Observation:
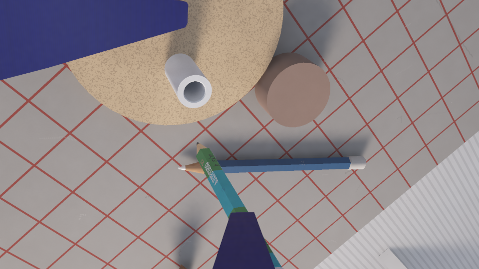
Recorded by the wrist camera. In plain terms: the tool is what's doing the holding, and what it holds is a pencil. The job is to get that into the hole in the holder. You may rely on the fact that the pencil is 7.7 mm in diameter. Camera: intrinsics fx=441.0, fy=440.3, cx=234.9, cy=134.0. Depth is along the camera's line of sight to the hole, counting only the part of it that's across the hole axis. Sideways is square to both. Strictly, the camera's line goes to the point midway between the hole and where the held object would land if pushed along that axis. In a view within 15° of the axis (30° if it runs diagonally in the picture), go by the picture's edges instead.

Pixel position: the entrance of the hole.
[194, 91]
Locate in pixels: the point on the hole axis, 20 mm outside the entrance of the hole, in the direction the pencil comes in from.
[205, 108]
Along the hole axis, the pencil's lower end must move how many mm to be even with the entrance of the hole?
18 mm
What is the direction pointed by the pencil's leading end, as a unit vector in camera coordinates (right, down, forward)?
[-0.30, -0.39, 0.87]
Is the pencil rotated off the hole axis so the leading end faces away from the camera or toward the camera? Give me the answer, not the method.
Away
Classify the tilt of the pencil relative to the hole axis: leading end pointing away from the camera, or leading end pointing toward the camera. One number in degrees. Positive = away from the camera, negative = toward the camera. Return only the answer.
3.1
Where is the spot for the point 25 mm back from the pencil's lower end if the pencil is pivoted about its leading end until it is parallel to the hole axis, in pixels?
[211, 170]
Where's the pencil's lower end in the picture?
[197, 142]
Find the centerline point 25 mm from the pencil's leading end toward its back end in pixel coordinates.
[211, 167]
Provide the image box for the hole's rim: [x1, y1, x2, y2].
[184, 81, 205, 101]
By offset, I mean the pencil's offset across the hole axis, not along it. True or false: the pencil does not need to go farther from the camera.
True
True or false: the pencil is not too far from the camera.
False
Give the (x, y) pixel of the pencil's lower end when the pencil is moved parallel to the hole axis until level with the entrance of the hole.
[188, 126]
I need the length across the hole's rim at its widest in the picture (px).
22 px
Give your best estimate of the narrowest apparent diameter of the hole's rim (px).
20 px
